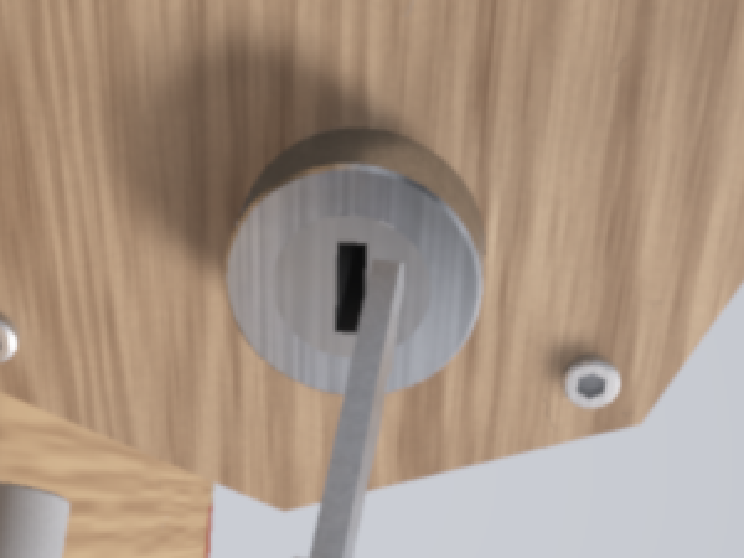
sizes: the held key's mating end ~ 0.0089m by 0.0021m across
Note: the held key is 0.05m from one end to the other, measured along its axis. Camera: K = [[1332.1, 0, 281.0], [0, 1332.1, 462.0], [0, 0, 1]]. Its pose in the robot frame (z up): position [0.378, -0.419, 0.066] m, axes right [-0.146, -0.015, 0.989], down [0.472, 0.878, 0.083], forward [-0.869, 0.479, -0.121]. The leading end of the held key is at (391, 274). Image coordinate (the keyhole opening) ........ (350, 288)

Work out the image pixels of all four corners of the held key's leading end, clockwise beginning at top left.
(378, 261), (404, 263), (403, 287), (377, 284)

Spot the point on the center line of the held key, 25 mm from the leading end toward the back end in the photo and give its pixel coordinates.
(339, 530)

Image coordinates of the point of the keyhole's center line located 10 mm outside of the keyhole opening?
(338, 341)

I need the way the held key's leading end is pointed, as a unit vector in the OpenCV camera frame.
[0.19, -0.79, 0.58]

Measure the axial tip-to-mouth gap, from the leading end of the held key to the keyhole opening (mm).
14.7 mm

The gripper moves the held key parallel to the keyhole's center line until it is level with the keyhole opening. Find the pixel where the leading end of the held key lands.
(404, 199)

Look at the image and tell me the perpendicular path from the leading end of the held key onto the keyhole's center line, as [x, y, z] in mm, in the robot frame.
[-1.0, 9.2, -4.5]

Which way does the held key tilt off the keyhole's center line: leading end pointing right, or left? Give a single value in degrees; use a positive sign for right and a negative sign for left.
0

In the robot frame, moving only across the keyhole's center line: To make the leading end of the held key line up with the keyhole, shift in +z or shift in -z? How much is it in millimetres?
-z, 4.5 mm

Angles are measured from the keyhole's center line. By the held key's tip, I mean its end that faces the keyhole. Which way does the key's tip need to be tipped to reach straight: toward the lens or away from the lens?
Away from the lens, by 18°.

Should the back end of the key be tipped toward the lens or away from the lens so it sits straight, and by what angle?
Toward the lens, 18°

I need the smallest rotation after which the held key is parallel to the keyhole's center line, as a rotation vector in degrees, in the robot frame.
[0, -3, -18]

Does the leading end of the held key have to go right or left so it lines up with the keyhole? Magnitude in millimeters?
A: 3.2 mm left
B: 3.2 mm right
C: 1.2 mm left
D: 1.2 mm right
A

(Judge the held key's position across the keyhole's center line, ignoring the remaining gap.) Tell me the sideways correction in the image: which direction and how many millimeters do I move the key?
Left, 3.2 mm

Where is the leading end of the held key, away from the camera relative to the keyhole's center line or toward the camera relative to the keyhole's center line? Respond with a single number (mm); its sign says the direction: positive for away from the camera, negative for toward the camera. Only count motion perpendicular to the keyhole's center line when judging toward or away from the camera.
-9.8

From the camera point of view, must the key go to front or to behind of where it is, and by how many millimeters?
To behind, 9.8 mm

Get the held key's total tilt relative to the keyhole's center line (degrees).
18°
